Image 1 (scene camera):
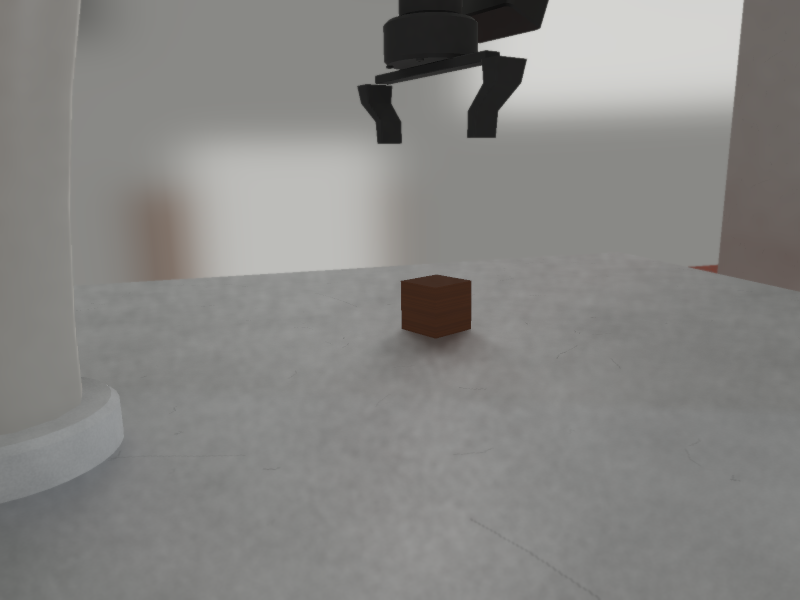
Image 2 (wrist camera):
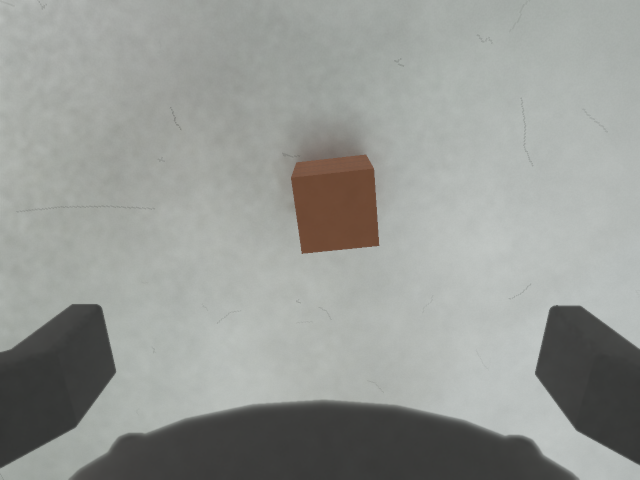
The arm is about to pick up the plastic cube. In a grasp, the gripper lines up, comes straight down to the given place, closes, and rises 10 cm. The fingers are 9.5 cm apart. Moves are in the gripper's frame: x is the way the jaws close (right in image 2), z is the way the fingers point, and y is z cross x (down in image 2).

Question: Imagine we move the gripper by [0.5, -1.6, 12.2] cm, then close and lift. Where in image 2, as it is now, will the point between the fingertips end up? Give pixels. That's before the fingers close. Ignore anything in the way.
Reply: [334, 163]

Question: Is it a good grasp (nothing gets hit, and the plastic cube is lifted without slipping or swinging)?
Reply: Yes.

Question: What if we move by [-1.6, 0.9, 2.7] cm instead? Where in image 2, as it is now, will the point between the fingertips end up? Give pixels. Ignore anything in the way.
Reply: [269, 313]
